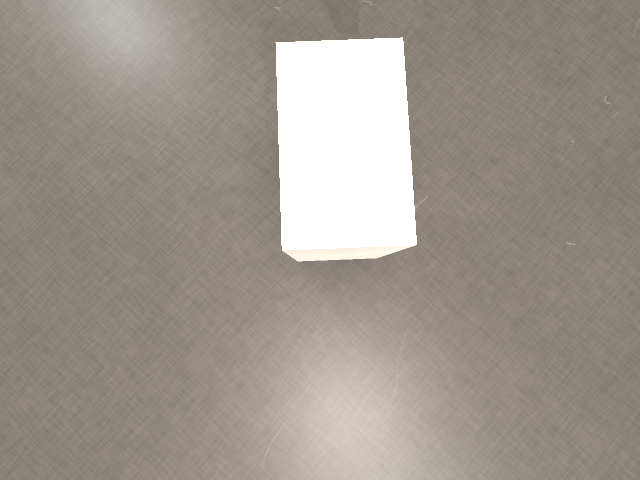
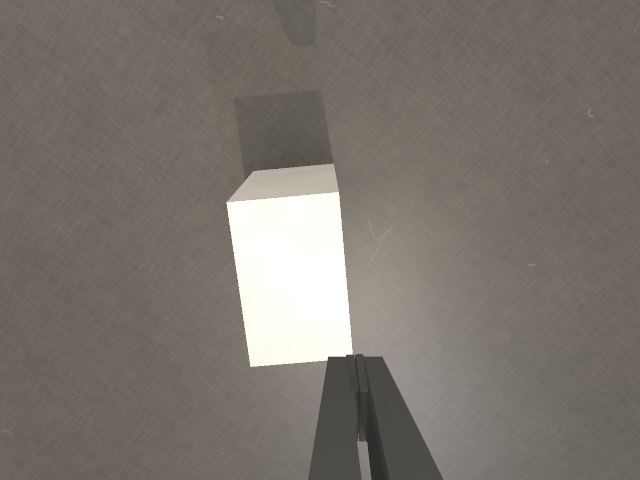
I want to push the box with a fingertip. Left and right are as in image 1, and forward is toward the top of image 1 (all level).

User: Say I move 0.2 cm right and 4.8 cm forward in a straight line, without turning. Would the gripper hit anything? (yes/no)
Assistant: no
